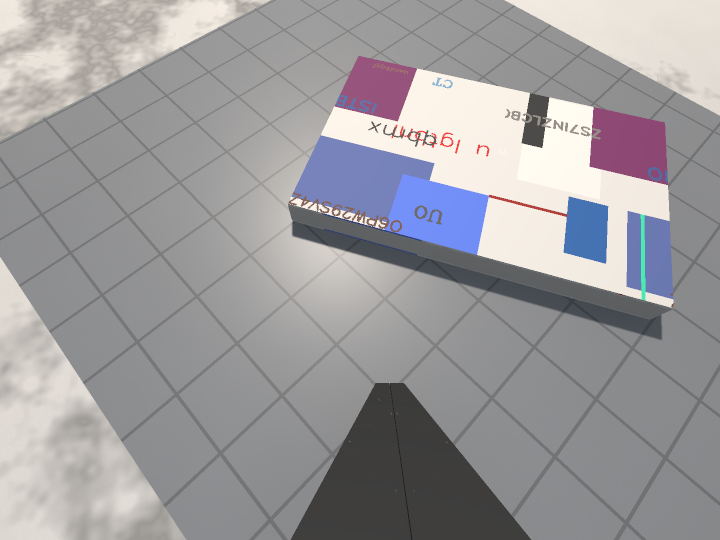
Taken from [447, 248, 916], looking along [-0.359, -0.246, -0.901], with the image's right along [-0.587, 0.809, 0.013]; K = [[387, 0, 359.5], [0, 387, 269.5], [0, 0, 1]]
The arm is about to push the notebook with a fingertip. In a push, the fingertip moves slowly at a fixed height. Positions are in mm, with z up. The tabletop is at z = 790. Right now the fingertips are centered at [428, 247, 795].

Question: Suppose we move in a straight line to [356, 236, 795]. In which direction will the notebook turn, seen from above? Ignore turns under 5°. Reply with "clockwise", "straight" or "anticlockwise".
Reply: straight

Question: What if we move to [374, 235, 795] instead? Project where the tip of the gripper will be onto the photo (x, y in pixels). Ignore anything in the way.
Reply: [445, 247]

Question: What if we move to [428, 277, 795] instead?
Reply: [477, 463]

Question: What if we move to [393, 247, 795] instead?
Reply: [448, 308]
